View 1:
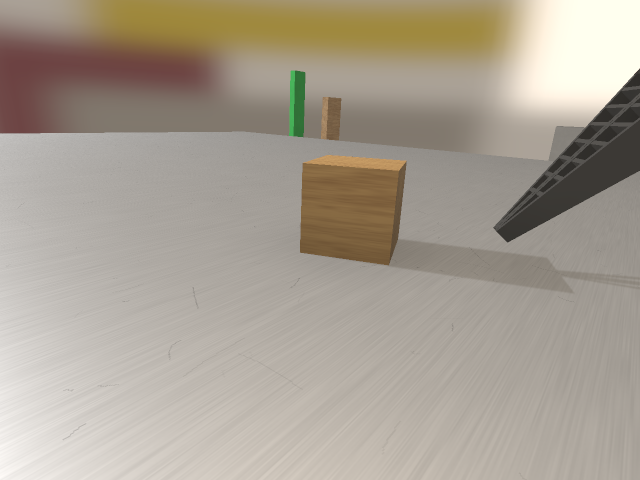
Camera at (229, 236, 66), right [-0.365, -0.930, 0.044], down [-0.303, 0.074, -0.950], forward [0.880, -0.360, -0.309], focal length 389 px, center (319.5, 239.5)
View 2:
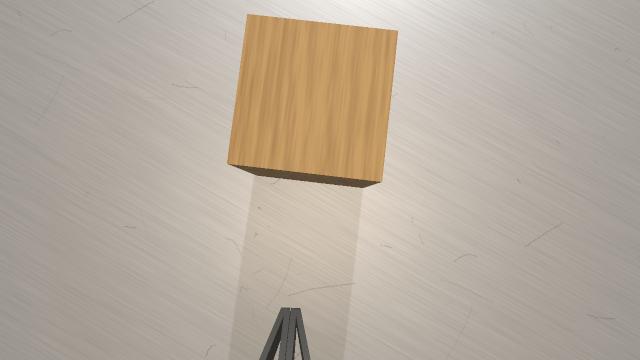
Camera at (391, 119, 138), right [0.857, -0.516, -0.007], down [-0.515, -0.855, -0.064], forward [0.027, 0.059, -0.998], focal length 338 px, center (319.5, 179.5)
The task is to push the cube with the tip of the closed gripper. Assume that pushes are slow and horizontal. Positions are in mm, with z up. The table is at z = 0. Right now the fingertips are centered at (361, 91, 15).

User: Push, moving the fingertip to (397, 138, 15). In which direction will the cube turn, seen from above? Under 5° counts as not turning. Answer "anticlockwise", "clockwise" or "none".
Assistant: none
